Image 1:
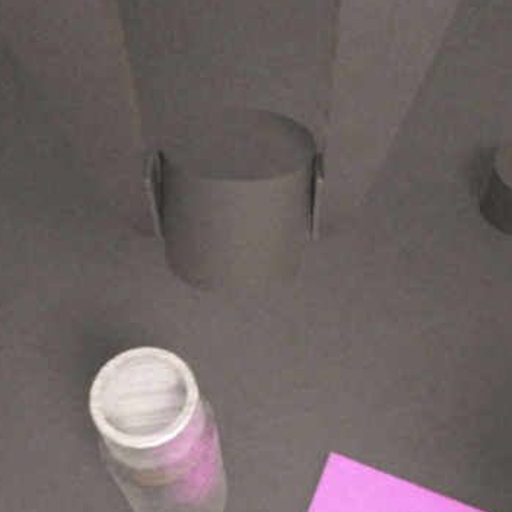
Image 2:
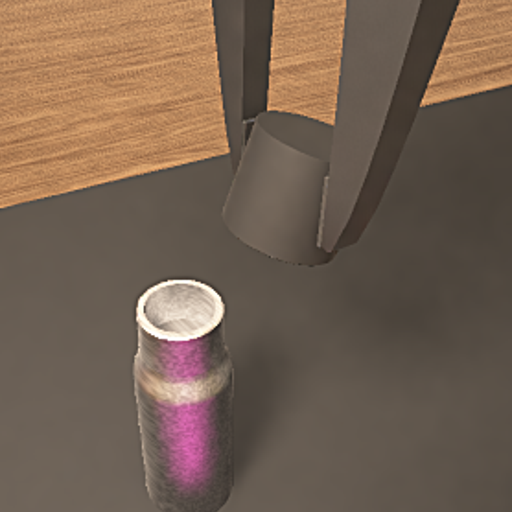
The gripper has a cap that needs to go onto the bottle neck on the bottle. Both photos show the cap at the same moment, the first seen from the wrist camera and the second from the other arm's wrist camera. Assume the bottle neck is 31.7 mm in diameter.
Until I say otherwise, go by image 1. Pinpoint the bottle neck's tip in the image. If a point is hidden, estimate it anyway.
[143, 394]
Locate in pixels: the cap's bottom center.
[234, 252]
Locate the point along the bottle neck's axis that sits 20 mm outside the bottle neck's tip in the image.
[131, 364]
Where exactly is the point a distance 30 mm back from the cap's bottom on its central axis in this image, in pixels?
[237, 146]
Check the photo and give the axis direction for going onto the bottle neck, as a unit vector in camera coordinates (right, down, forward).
[0.00, 0.50, 0.87]
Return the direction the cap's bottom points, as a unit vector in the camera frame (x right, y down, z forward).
[-0.05, 0.76, 0.65]
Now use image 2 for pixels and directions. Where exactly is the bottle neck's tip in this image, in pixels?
[179, 307]
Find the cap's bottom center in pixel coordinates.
[278, 231]
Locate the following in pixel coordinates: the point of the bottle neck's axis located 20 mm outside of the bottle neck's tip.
[177, 263]
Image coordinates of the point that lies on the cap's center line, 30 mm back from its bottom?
[316, 141]
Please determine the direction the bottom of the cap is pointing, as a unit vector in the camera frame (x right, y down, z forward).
[-0.27, 0.85, 0.45]
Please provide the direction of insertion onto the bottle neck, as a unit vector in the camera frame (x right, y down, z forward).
[0.06, 0.83, 0.56]
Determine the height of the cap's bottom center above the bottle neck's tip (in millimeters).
43.0 mm
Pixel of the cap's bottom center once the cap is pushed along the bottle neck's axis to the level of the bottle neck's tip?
[273, 334]
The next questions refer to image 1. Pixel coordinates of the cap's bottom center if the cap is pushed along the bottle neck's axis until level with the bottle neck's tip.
[240, 331]
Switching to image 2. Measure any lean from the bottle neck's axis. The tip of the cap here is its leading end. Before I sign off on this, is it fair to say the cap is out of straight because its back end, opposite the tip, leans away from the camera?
Yes
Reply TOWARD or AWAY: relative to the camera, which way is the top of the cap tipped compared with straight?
AWAY
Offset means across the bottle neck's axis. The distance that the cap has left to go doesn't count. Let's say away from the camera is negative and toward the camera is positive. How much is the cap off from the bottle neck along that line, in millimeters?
+13.2 mm
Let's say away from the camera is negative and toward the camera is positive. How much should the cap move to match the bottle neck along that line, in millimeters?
-13.2 mm
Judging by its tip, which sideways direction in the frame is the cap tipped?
Left
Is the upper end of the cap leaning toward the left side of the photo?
No
